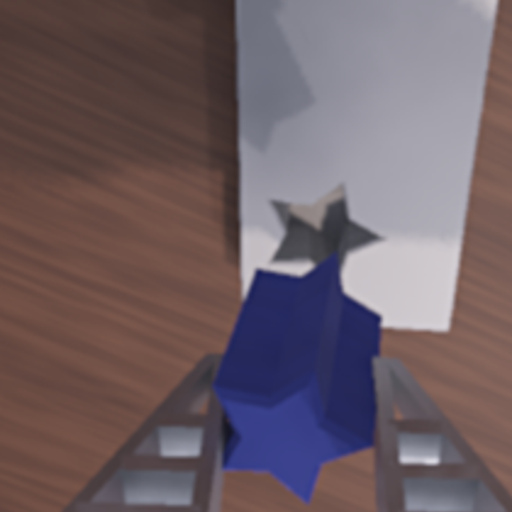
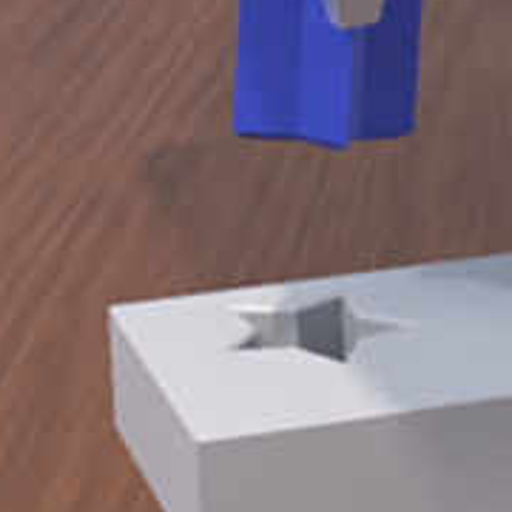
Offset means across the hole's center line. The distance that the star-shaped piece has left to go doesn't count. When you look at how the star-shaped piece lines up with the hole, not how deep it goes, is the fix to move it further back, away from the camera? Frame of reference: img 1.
Yes

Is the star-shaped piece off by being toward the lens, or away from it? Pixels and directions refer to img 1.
Toward the lens, 1.4 mm.

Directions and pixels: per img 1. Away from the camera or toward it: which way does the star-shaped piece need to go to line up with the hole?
away

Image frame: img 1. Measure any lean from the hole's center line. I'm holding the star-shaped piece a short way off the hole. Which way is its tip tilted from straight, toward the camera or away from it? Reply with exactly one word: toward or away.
away

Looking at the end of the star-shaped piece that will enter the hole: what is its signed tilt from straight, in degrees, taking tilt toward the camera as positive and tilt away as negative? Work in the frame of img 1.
-6°

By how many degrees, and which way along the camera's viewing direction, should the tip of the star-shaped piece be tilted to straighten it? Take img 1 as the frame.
6° toward the camera

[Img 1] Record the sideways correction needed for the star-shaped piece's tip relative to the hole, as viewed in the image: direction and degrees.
Left, 3°
